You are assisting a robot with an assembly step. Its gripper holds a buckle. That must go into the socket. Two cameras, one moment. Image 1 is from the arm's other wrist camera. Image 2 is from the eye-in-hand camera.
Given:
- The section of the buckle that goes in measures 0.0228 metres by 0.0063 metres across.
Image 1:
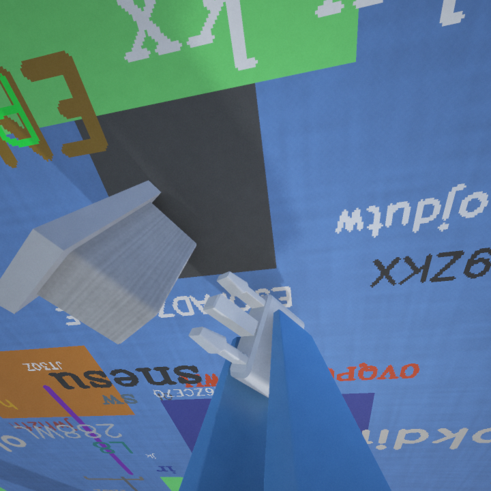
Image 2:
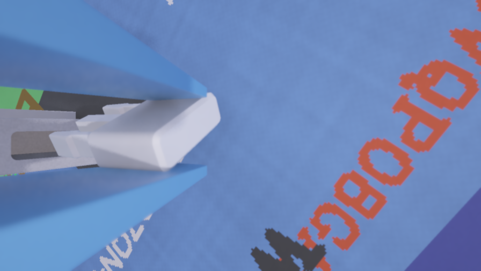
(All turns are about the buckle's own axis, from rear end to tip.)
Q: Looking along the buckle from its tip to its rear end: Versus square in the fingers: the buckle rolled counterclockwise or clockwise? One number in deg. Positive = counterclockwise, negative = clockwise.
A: -26
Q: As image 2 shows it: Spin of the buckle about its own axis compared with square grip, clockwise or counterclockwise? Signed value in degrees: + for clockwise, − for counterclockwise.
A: -26
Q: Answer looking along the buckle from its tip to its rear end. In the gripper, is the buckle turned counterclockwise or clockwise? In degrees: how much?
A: 26° clockwise
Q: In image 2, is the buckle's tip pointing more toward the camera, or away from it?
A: Away
